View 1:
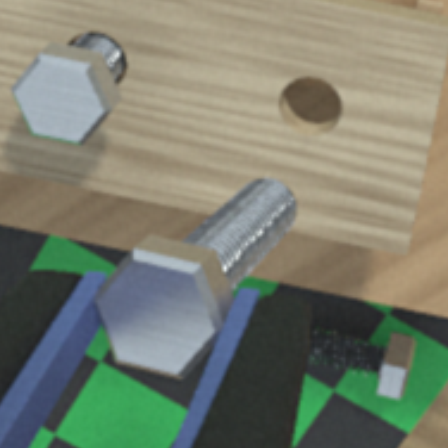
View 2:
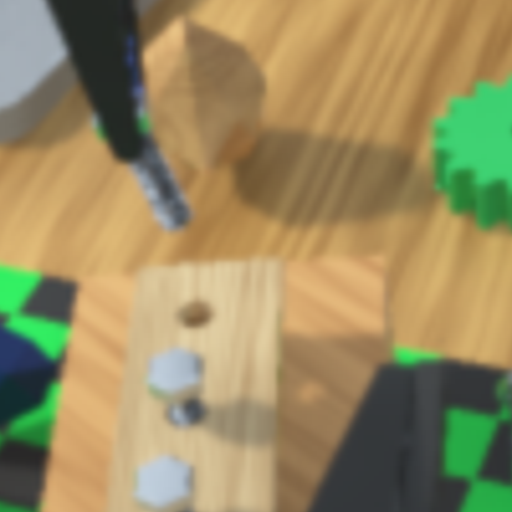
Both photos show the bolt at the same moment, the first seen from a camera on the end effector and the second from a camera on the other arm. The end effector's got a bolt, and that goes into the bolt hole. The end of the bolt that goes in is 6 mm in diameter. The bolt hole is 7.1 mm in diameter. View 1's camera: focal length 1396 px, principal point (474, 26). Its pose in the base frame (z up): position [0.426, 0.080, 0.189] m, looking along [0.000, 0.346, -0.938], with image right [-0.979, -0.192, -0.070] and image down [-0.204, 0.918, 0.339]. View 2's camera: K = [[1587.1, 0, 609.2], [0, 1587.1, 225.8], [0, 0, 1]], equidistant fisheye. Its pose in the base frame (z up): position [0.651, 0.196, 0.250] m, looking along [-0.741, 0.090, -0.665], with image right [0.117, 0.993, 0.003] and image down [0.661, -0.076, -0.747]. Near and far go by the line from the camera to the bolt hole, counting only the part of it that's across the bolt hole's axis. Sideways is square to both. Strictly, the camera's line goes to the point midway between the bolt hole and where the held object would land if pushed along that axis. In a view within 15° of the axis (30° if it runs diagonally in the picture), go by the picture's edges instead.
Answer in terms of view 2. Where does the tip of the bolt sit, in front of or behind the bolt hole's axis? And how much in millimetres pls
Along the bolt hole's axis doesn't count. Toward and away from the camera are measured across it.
0.0 mm

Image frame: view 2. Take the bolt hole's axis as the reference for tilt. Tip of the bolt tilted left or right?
Right

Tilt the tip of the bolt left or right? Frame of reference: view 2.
Left

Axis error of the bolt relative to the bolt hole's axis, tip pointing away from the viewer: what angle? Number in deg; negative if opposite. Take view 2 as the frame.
4
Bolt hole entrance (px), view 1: (310, 106)
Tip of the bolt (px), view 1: (268, 206)
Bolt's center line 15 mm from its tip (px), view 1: (216, 257)
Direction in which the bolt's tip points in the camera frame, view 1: [0.15, -0.16, 0.98]
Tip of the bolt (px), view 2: (176, 220)
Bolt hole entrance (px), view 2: (195, 314)
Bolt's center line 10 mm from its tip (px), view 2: (157, 182)
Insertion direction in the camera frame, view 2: [0.00, 0.75, 0.67]
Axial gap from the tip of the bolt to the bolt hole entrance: 22.8 mm
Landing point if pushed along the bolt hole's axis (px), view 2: (198, 313)
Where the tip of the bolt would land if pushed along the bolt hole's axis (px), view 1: (311, 111)
